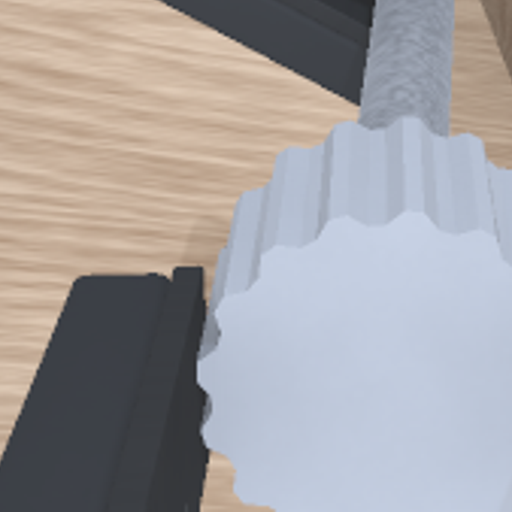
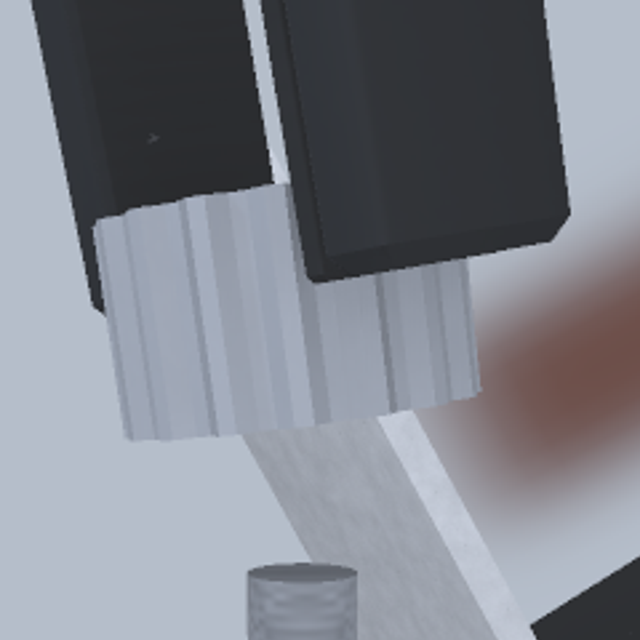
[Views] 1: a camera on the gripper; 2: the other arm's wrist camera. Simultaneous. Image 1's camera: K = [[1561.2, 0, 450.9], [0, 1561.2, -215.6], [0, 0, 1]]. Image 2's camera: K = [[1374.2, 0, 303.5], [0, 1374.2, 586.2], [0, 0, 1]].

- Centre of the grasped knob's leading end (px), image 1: (389, 274)
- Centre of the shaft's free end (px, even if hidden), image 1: (397, 189)
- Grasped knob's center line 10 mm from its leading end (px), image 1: (389, 347)
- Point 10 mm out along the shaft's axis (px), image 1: (390, 261)
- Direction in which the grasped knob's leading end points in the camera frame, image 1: [-0.04, -0.21, 0.98]
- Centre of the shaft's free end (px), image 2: (302, 572)
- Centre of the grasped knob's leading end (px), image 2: (302, 414)
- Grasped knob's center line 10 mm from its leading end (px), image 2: (284, 274)
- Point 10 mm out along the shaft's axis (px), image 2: (302, 437)
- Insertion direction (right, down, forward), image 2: [0.00, 0.98, 0.19]
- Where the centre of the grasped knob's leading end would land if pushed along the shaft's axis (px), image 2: (302, 572)
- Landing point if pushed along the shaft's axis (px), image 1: (397, 189)
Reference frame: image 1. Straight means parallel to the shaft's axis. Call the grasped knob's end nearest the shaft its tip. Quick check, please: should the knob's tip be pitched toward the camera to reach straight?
Yes
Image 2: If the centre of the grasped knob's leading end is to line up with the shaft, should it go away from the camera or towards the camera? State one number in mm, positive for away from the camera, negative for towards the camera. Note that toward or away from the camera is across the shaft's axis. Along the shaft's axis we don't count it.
0.0
